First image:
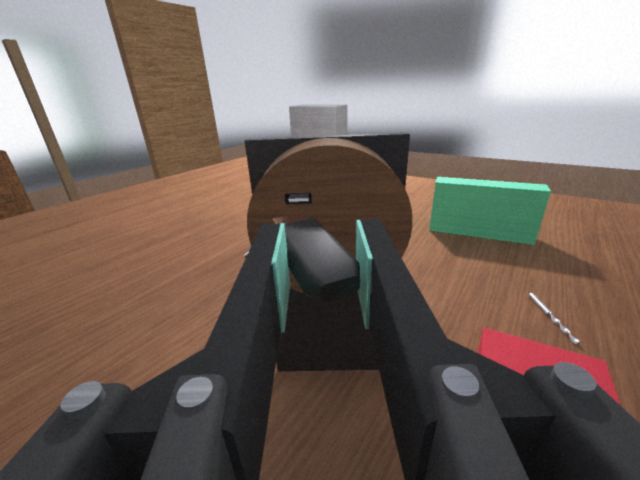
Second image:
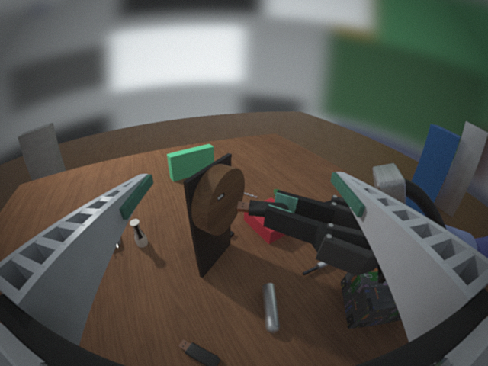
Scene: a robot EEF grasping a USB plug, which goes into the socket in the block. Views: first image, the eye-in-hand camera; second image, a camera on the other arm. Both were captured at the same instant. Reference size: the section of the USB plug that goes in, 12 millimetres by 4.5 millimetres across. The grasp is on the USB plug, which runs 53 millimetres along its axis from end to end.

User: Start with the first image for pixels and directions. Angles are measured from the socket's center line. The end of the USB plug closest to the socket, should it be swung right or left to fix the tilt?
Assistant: It should be swung right.

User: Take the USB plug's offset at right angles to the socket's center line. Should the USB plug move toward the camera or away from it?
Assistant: toward

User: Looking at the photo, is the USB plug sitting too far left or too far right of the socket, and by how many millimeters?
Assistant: Too far left, 2.5 mm

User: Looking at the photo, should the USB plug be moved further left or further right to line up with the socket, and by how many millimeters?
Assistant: Further right, 2.5 mm

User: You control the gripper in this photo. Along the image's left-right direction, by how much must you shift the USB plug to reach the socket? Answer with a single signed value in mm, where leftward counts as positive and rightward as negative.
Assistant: -2.5 mm
